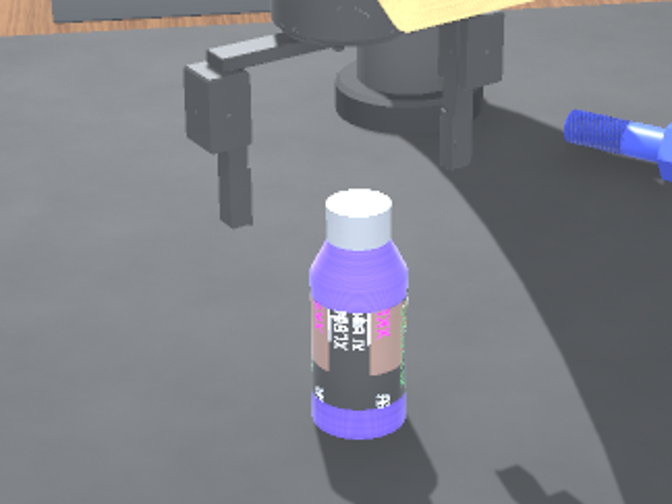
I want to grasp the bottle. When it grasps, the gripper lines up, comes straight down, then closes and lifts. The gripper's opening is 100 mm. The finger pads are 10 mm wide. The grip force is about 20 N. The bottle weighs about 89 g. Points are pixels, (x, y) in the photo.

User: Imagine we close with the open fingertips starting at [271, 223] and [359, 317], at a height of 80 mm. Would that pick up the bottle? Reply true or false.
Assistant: false
